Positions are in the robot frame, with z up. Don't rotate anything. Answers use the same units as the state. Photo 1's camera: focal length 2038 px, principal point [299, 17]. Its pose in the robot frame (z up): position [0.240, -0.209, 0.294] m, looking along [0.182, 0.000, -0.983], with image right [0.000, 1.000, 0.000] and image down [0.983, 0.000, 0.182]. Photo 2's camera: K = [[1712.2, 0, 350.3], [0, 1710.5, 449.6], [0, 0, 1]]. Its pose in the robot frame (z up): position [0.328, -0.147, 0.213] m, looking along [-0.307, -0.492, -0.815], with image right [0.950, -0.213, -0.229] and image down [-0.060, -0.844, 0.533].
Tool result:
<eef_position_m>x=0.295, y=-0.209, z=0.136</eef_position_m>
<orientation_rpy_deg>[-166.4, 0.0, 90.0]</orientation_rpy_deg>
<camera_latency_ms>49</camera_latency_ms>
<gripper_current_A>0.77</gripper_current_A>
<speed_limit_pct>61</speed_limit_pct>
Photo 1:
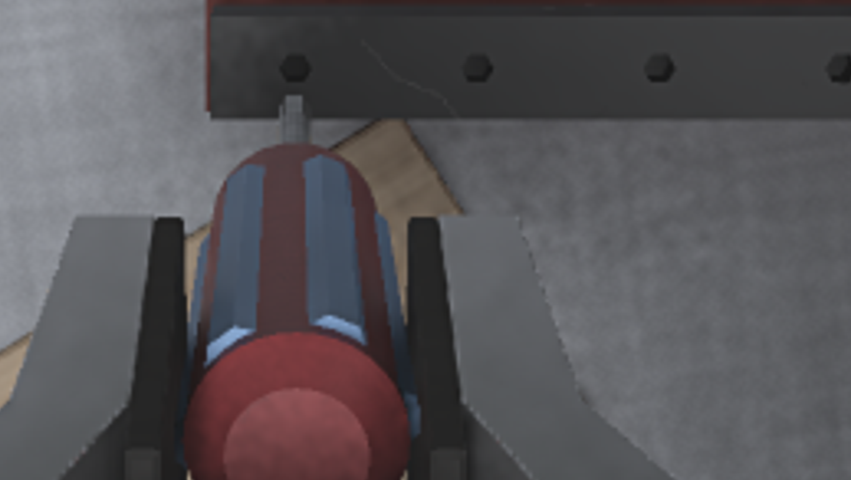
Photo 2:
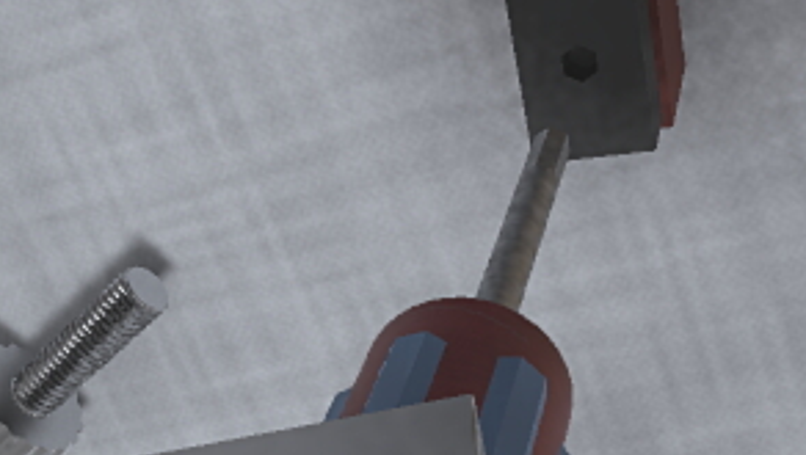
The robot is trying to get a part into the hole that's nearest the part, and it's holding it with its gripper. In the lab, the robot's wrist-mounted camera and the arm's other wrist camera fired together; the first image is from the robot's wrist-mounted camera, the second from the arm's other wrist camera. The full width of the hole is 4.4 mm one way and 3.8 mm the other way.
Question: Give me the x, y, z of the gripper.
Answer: x=0.295, y=-0.209, z=0.136
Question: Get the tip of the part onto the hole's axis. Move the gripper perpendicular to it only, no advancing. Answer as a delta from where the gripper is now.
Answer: x=0.000, y=0.000, z=0.000
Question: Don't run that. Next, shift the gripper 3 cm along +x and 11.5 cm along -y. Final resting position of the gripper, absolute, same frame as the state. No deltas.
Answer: x=0.325, y=-0.324, z=0.136
